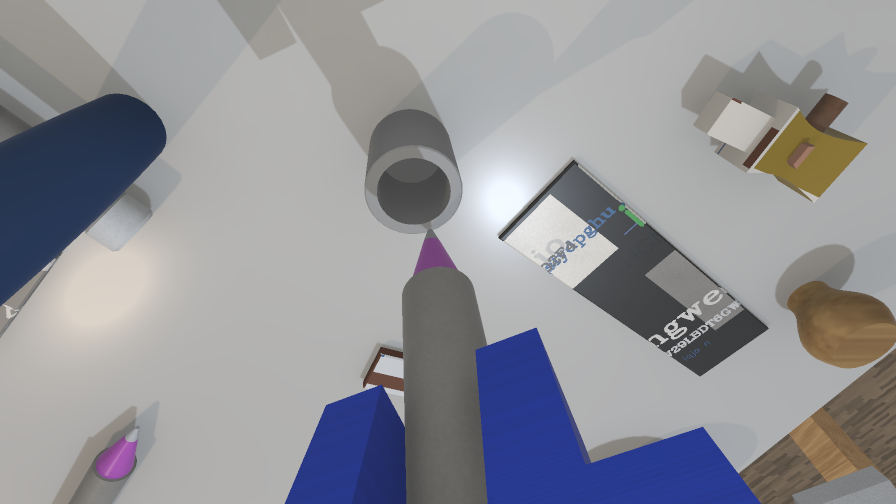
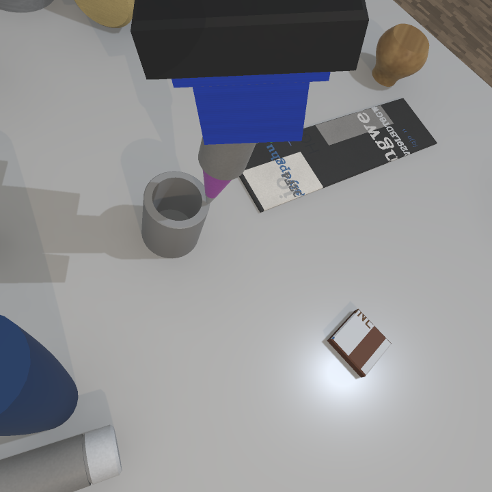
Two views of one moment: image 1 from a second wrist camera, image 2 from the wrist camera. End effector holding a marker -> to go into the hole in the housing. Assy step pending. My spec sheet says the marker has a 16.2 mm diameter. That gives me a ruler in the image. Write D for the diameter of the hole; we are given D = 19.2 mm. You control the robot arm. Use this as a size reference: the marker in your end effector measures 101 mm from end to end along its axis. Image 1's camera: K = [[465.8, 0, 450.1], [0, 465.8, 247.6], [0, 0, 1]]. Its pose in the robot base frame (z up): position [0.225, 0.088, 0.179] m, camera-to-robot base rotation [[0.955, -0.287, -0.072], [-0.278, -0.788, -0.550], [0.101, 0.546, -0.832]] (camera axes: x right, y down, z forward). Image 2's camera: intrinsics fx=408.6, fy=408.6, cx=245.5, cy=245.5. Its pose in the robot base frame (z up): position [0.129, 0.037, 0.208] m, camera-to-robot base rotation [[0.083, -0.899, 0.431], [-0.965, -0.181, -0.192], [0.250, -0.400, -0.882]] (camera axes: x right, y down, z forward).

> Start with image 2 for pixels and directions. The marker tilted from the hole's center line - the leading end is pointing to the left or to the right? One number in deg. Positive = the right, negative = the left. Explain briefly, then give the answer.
Leading end at [208, 202]
30 mm back along its center line: [223, 156]
If it were straight, that would be at [223, 156]
The difference has a component of 0.5 px to the left
At about 3.09 px/mm, that's 0.5 / 3.09 = 0.2 mm
Its tail end leans asin(0.2 / 30) = 0° that way
Answer: 0
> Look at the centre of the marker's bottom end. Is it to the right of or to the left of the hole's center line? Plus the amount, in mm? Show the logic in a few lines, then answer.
Leading end at [208, 202], hole at [177, 198]
Gap along the axis ≈ 1.2 mm
Pushed straight in, it lands at [207, 203]
Its miss has a component of 30.6 px to the right
Scale that way ≈ 2.6 px/mm
Offset = 30.6 / 2.6 = 11.8 mm
Answer: Right, 11.8 mm
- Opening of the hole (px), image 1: [414, 192]
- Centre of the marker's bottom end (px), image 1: [430, 231]
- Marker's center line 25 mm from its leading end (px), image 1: [437, 287]
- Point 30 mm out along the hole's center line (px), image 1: [419, 257]
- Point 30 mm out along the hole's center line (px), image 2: [187, 151]
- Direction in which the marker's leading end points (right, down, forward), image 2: [-0.25, 0.40, 0.88]
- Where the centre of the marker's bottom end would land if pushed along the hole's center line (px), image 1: [429, 229]
